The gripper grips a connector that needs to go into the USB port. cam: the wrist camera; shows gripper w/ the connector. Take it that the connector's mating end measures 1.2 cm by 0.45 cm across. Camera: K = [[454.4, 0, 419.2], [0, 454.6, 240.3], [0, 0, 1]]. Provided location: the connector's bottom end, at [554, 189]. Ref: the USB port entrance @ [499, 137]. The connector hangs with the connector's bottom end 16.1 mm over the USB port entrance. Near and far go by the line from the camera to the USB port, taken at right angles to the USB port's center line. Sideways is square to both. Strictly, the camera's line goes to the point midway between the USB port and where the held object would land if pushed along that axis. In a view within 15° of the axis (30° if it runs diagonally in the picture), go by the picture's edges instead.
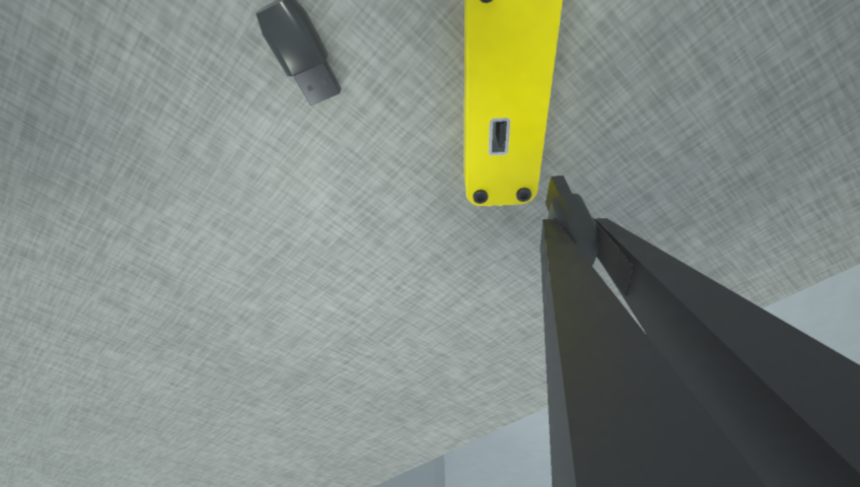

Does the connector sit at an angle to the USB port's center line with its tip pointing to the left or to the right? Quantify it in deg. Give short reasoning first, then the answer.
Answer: Tip at [554, 189]
20 mm back along its center line: [570, 227]
If it were straight, that would be at [567, 226]
The difference has a component of 2.6 px to the right
At about 3.35 px/mm, that's 2.6 / 3.35 = 0.8 mm
Its back end leans asin(0.8 / 20) = 2° that way, so its tip points to the left
So: 2 degrees left
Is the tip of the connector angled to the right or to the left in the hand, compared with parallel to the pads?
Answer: Left
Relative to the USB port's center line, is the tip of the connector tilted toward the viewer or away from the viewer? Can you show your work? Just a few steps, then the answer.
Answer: Tip at [554, 189]
20 mm back along its center line: [570, 227]
If it were straight, that would be at [567, 226]
The difference has a component of 1.9 px away from the viewer
At about 2.35 px/mm, that's 1.9 / 2.35 = 0.8 mm
Its back end leans asin(0.8 / 20) = 2° that way, so its tip points toward the viewer
So: Toward
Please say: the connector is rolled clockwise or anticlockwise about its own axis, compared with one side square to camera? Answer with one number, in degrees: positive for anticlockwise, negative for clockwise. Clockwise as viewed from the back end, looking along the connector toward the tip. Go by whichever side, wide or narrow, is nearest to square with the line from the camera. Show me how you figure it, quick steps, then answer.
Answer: Across its tip, its midline runs from [547, 190] to [560, 189]
Square to the camera, that would run from [547, 192] to [560, 187]
So it's rolled about 28° clockwise
So: -28
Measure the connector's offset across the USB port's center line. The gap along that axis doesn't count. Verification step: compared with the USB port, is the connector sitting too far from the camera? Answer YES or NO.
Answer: YES
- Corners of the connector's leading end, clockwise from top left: [550, 175], [563, 174], [557, 203], [544, 203]
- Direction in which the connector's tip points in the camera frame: [-0.04, -0.68, 0.73]
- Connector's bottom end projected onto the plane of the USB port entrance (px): [544, 164]
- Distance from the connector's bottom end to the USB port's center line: 21.5 mm
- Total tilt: 3 degrees
